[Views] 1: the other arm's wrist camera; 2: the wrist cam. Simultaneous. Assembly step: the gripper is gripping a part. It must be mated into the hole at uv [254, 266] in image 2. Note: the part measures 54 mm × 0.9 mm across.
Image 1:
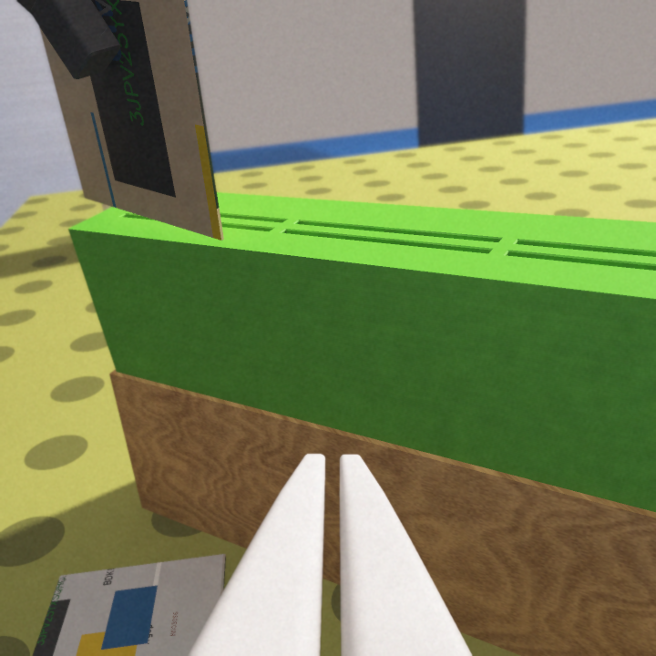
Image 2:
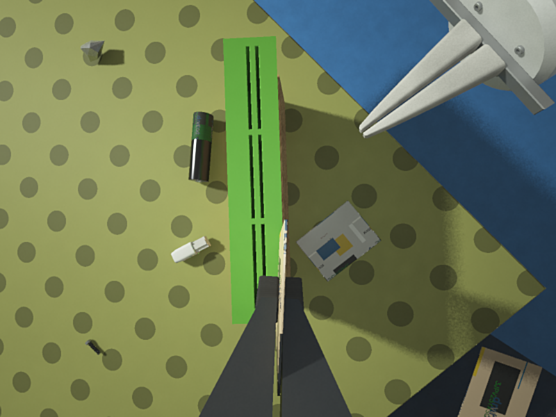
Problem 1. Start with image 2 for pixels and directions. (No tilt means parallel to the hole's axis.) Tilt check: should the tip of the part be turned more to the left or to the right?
right
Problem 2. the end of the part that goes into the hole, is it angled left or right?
left
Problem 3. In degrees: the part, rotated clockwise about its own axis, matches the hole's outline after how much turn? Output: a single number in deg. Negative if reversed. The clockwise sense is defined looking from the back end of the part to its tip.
-5
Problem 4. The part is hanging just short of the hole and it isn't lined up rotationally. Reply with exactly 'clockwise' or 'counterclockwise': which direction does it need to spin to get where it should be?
counterclockwise
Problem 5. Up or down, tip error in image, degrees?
Down 7°
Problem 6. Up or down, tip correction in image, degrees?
Up 7°
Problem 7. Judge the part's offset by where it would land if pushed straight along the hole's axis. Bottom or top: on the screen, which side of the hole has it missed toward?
bottom
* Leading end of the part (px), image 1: [149, 217]
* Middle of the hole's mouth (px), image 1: [205, 213]
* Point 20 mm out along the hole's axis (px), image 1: [189, 144]
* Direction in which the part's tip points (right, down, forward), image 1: [0.06, 0.83, 0.56]
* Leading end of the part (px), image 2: [278, 276]
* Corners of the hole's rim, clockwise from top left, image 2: [251, 224], [255, 224], [258, 308], [254, 308]
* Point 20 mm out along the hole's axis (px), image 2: [251, 272]
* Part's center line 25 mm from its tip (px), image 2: [279, 280]
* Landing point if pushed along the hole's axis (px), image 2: [278, 274]
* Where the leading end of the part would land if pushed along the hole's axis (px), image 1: [153, 232]
